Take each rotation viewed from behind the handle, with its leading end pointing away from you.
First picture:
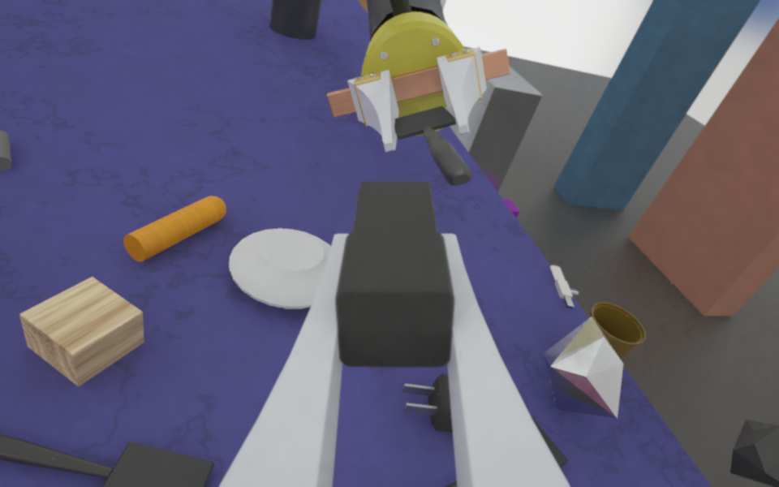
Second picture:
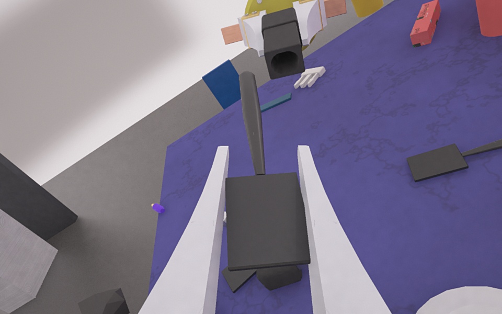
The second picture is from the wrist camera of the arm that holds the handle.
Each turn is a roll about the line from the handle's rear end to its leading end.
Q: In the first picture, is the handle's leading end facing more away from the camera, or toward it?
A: toward
